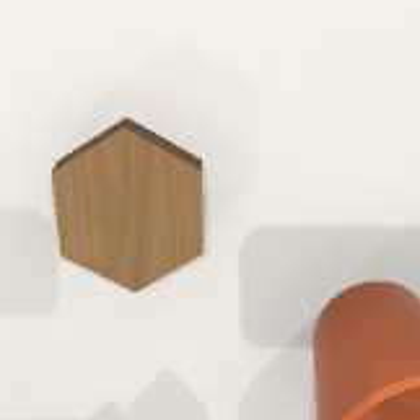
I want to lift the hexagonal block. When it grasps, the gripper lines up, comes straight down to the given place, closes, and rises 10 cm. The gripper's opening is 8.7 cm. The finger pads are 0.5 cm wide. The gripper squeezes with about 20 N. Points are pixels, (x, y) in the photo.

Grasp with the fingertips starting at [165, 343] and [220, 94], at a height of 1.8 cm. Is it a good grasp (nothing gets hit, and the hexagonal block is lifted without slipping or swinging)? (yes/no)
no
